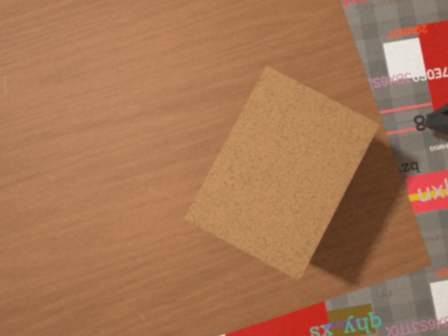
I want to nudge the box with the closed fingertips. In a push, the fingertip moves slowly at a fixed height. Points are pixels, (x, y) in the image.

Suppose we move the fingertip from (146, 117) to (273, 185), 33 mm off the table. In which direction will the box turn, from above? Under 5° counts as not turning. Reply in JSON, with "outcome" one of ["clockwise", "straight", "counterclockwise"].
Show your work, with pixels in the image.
In the image, it goes mostly right.
The center of mass is at (279, 171).
The push's line passes below the center of mass.
Pushing right, below the center of mass, turns it counterclockwise.
Answer: {"outcome": "counterclockwise"}
